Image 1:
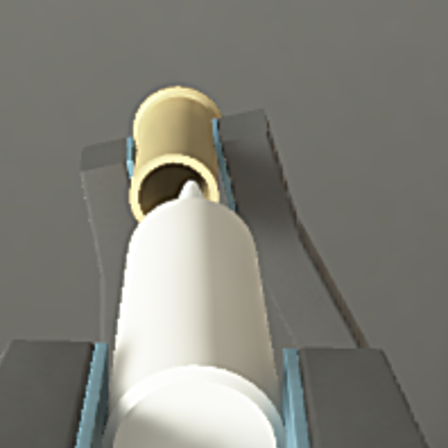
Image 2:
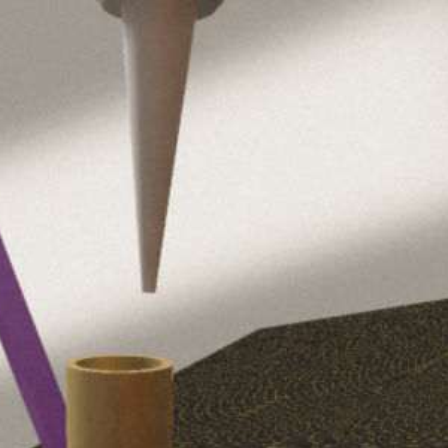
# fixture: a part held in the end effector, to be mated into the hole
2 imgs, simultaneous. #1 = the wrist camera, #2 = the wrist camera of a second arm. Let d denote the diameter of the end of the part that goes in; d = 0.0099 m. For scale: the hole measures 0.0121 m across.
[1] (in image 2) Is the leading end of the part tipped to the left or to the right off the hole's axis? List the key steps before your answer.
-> Leading end at (148, 292)
30 mm back along its center line: (157, 60)
If it were straight, that would be at (150, 57)
The difference has a component of 7.0 px to the right
At about 7.7 px/mm, that's 7.0 / 7.7 = 0.9 mm
Its back end leans asin(0.9 / 30) = 2° that way, so its leading end points to the left
Answer: left

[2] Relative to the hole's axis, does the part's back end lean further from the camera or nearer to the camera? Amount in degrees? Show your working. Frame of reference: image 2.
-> If it were straight, the part would be seen about 85° from end-on
It's seen about 88° from end-on
Its back end leans 88 - 85 = 3° further from the camera, so its leading end points nearer to the camera
Answer: further, 3°

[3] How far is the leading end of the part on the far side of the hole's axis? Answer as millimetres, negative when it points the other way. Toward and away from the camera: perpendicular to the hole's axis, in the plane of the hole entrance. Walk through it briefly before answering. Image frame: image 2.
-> Image 2: leading end at (148, 292), hole at (119, 363)
Image 1: leading end at (191, 187), hole at (174, 197)
Let g be the gap along the axis, d the offset away from image 2's camera, and s the offset to the right in image 2
s ≈ 4.0 mm
In image 2 it looks 9.6 mm out along the axis: 0.99 g + 0.17 d = 9.6
In image 1 it looks -1.8 mm out along the axis: 0.32 g - 0.91 d - 0.27 s = -1.8
Solving: g = 9.0 mm, d = 4.0 mm
Answer: 4.0

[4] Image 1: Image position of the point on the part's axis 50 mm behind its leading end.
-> (192, 291)

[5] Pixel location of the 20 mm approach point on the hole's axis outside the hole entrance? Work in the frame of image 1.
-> (170, 240)

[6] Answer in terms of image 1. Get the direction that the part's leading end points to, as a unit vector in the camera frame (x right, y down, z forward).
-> [0.00, -0.35, 0.94]

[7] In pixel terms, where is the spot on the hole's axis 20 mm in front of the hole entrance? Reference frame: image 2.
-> (119, 210)

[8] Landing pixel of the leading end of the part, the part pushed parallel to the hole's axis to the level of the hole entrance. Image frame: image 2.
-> (147, 358)

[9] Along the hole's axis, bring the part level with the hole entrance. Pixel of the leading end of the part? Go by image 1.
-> (192, 169)

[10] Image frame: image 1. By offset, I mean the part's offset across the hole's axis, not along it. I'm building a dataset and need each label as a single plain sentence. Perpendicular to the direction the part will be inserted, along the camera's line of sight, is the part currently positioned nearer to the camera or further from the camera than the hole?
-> It is positioned nearer to the camera.

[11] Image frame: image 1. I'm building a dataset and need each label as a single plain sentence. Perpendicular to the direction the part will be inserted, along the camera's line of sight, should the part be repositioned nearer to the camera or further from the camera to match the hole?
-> It should be repositioned further from the camera.
